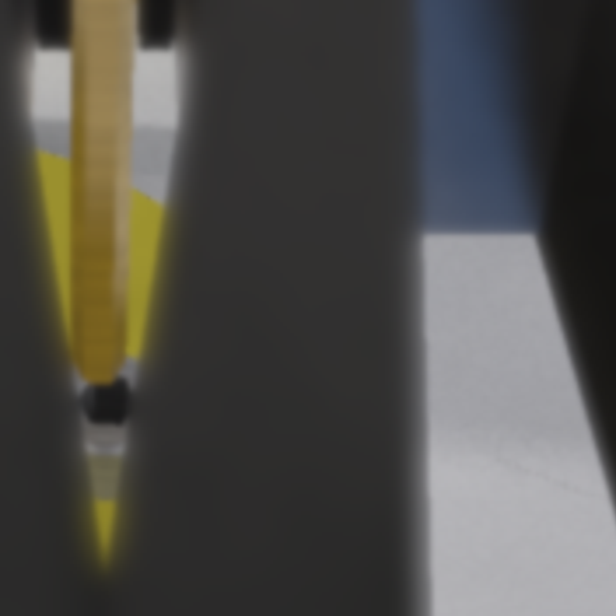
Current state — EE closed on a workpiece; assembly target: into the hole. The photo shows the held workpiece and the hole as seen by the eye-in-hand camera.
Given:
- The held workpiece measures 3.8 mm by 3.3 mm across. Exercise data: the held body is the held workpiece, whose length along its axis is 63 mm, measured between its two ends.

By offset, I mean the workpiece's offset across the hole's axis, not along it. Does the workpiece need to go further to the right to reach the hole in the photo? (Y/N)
Y
